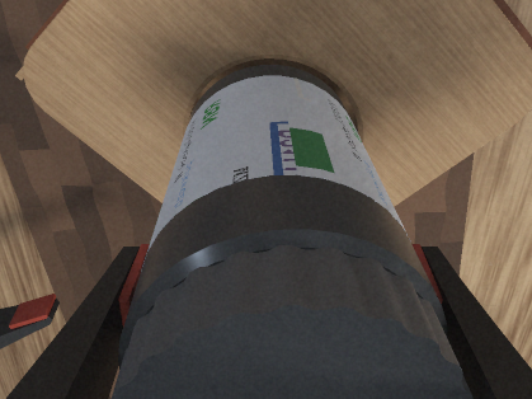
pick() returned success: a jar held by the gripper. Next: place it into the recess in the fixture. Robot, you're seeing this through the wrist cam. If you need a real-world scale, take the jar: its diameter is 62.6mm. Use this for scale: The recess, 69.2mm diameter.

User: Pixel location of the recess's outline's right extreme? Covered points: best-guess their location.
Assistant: [357, 149]
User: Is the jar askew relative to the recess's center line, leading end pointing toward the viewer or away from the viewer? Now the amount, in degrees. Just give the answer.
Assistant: 3.2° away
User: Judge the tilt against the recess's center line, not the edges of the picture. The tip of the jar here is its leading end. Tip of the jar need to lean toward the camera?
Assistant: Yes
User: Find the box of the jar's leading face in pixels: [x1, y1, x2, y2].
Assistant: [192, 68, 345, 205]
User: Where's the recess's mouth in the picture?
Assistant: [272, 139]
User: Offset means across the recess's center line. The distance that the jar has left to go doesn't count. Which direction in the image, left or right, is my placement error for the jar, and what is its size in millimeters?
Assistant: Left, 1.1 mm
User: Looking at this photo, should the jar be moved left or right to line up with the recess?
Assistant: It should be moved right.
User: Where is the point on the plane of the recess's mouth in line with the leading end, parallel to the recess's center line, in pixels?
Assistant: [271, 129]
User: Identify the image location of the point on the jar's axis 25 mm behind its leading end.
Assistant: [272, 176]
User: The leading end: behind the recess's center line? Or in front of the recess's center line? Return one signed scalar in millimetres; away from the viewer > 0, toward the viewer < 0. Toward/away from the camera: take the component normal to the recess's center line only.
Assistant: -4.8
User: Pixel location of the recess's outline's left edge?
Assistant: [187, 130]
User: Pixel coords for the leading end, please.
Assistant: [269, 141]
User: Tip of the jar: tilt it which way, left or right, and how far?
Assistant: 5.2° to the right
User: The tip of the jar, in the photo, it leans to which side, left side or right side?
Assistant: left
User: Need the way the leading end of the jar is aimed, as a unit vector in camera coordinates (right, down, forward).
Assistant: [-0.06, -0.37, 0.93]
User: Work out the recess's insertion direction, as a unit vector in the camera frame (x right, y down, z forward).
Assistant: [0.04, -0.41, 0.91]
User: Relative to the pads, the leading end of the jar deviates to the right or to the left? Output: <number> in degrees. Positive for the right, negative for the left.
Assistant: -3.3
